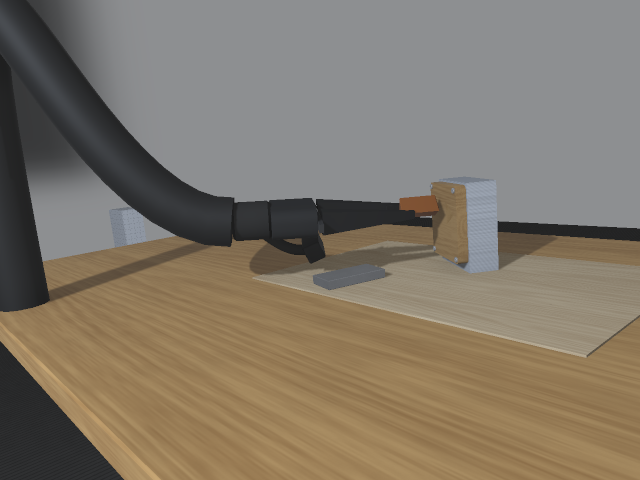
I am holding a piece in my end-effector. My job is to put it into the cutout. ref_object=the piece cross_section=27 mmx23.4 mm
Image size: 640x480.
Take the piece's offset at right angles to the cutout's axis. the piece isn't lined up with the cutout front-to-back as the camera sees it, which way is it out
back, away from the camera
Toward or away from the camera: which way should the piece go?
Toward the camera
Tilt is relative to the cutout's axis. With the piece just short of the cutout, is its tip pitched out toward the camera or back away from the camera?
Out toward the camera
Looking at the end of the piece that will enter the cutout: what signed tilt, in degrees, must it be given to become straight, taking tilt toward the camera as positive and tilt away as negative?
-6°
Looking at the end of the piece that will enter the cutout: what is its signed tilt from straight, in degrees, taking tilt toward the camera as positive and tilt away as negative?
6°
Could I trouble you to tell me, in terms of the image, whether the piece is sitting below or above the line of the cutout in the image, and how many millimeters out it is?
Above, 10.3 mm
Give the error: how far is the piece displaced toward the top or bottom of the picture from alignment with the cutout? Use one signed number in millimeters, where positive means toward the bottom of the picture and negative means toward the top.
-10.3 mm
